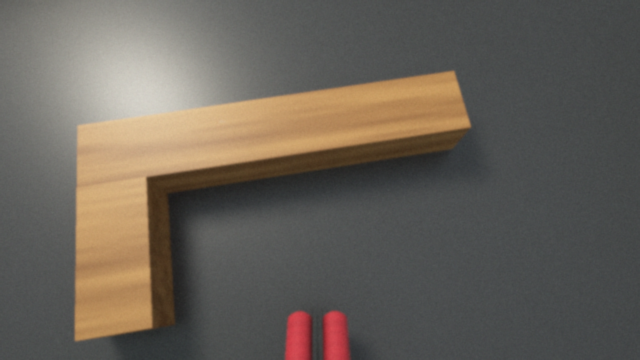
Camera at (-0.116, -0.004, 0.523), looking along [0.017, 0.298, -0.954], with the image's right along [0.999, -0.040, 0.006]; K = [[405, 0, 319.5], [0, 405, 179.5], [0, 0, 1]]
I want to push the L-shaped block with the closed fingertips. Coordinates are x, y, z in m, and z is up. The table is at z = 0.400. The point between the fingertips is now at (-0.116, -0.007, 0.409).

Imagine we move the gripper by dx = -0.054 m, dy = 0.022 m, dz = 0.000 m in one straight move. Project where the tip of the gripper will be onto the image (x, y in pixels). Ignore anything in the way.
(123, 242)

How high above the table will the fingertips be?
0.009 m

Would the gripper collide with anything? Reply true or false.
true

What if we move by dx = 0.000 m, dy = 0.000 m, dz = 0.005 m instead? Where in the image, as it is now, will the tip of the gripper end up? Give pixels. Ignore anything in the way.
(317, 319)
